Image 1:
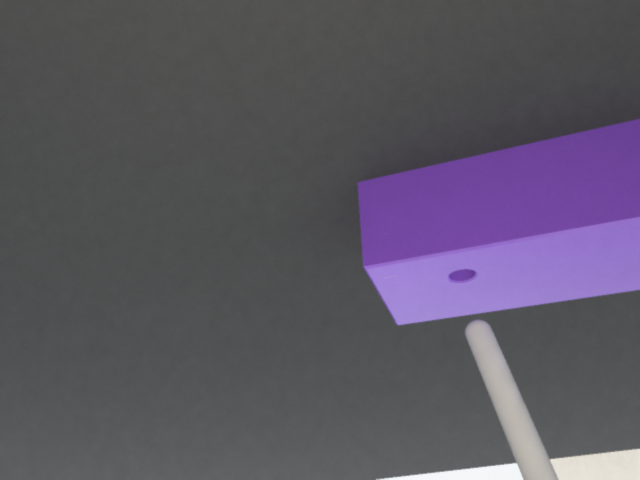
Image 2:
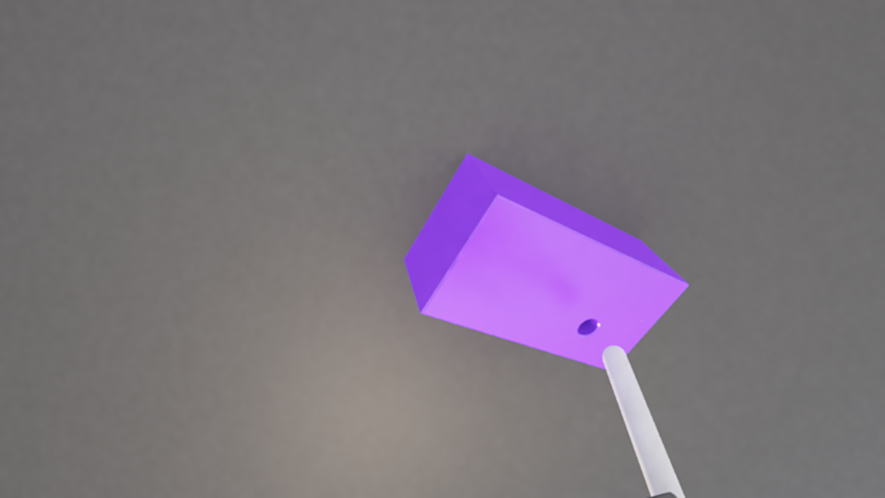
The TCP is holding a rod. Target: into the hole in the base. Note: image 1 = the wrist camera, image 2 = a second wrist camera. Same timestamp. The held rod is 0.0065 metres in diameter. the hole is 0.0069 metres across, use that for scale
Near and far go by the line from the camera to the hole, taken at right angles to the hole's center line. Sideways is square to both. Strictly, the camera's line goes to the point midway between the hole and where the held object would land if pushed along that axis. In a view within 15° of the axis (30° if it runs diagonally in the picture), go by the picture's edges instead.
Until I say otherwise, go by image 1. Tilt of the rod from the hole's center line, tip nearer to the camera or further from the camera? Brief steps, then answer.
If it were straight, the rod would be seen about 68° from end-on
It's seen about 60° from end-on
Its rear end leans 68 - 60 = 8° nearer to the camera, so its tip points further from the camera
=> Further

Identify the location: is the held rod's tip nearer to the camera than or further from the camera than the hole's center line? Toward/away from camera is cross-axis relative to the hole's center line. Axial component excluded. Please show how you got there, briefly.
Image 1: tip at x=474, y=322, hole at x=462, y=276
Image 2: tip at x=611, y=348, hole at x=588, y=328
Let g be the gap along the axis, d the offset away from image 1's camera, and s the offset to the right in image 1
s ≈ 0.9 mm
In image 1 it looks 11.8 mm out along the axis: 0.89 g + 0.45 d = 11.8
In image 2 it looks 1.8 mm across the axis (right is positive): 0.92 d - 0.39 s = 1.8
Solving: g = 12.1 mm, d = 2.3 mm
=> Further

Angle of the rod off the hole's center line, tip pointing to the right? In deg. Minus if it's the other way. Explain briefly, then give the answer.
Tip at x=474, y=322
30 mm back along its center line: x=523, y=437
If it were straight, that would be at x=497, y=447
The difference has a component of 27.1 px to the right
At about 4.8 px/mm, that's 27.1 / 4.8 = 5.6 mm
Its rear end leans asin(5.6 / 30) = 11° that way, so its tip points to the left
=> -11

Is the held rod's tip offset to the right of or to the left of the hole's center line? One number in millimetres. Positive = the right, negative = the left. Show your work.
Tip at x=474, y=322, hole at x=462, y=276
Gap along the axis ≈ 12.0 mm
Pushed straight in, it lands at x=466, y=279
Its miss has a component of 3.6 px to the right
Scale that way ≈ 3.94 px/mm
Offset = 3.6 / 3.94 = 0.9 mm
=> 0.9
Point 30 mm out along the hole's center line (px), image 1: x=482, y=391
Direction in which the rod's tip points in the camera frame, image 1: [-0.15, -0.72, 0.68]
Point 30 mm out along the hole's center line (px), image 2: x=642, y=403
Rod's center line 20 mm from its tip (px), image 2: x=632, y=405
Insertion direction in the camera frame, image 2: [-0.24, -0.53, 0.81]
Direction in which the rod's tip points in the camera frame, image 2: [0.00, -0.57, 0.82]
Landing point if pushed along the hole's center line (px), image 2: x=591, y=321
